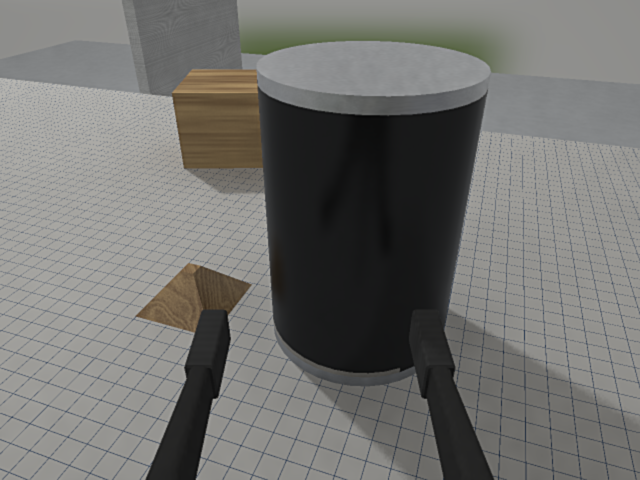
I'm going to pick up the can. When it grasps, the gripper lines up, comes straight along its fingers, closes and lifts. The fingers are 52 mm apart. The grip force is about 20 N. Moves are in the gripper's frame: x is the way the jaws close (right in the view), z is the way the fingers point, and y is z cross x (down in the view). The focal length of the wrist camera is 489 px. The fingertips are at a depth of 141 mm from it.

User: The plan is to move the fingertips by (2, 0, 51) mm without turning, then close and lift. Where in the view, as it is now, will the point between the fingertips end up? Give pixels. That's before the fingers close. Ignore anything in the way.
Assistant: (325, 232)

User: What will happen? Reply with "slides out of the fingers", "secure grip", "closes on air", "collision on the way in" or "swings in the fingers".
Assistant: collision on the way in

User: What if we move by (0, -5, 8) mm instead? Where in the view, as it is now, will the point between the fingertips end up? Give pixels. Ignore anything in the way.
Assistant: (319, 294)

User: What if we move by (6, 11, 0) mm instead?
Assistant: (339, 353)

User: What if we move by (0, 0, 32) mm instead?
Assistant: (319, 260)

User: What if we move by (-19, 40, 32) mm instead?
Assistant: (270, 345)

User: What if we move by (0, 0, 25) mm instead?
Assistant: (319, 273)

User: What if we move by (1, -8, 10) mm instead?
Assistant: (324, 280)

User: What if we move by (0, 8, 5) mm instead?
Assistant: (319, 333)
